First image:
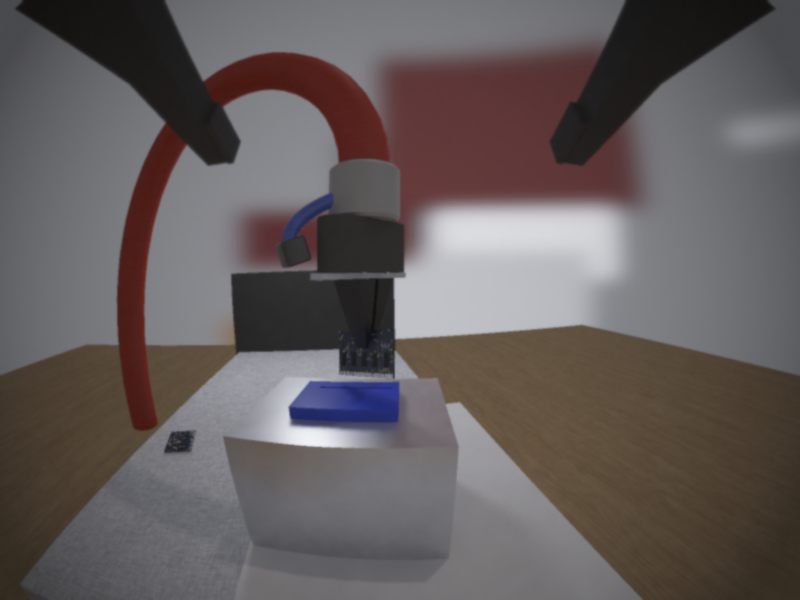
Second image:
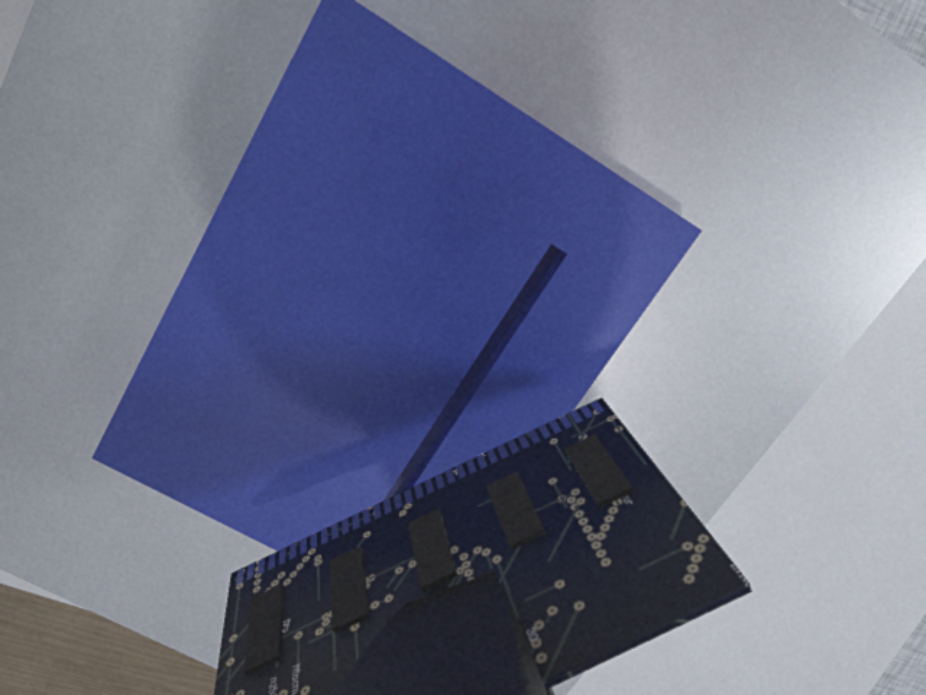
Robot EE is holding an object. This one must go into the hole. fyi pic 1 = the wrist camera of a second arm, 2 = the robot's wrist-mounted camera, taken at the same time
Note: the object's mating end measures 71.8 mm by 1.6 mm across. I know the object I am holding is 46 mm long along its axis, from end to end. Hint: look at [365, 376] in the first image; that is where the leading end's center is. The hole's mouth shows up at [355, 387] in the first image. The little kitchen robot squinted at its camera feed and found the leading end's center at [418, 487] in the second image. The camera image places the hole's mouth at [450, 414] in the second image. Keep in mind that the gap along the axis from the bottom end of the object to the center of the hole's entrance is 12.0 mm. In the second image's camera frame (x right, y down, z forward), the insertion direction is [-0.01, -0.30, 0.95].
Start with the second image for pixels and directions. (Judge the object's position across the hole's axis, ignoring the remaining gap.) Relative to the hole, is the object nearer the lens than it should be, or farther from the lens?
Farther
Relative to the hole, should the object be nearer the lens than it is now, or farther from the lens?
Nearer
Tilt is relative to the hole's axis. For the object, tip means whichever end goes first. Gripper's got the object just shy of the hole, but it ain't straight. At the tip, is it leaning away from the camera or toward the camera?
Toward
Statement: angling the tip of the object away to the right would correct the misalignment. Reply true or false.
true
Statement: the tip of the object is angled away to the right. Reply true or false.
false
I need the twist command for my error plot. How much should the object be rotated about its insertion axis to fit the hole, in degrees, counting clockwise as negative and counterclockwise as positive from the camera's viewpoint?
35°
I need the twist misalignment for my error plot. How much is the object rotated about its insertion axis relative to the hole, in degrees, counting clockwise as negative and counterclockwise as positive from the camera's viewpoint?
-35°
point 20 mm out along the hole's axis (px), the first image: [354, 368]
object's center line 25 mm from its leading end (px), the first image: [365, 351]
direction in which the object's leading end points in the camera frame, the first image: [0.01, 0.99, -0.14]
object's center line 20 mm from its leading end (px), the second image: [437, 566]
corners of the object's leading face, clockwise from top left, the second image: [238, 568], [594, 399], [596, 406], [243, 574]
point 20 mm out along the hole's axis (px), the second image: [449, 464]
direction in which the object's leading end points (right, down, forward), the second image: [-0.20, -0.41, 0.89]
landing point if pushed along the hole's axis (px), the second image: [421, 456]
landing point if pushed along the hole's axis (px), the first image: [365, 388]
